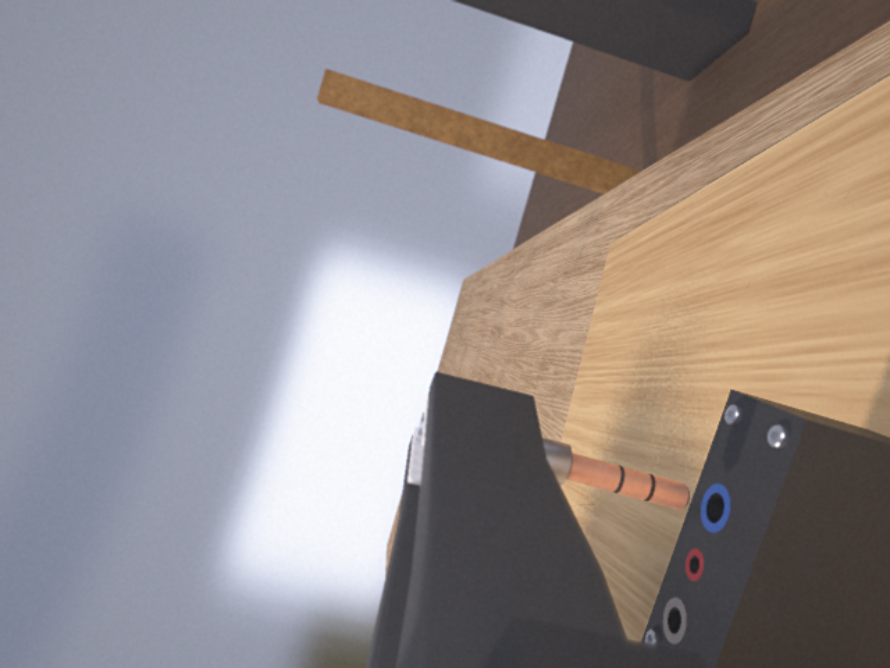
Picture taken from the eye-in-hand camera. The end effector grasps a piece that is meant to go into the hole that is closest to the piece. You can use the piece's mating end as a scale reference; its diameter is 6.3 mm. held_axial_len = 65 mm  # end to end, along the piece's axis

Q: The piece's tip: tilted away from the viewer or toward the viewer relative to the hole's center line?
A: toward
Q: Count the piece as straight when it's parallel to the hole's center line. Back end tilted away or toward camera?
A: away
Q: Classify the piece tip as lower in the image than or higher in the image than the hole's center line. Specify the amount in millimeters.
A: higher, 0.5 mm
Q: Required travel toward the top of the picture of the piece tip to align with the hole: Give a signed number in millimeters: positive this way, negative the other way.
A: -0.5
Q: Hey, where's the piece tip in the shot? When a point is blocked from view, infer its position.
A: (684, 497)
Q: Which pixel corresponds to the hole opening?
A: (715, 507)
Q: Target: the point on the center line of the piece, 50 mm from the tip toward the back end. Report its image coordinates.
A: (481, 442)
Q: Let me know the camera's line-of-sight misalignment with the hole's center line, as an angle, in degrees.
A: 57°
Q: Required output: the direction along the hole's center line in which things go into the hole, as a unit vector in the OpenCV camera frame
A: [0.96, 0.28, 0.09]
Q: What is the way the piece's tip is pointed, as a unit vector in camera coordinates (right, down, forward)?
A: [0.96, 0.27, 0.05]
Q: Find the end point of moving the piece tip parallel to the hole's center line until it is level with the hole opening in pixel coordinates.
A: (714, 505)
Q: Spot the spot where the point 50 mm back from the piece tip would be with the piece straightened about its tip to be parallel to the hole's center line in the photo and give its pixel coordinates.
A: (483, 442)
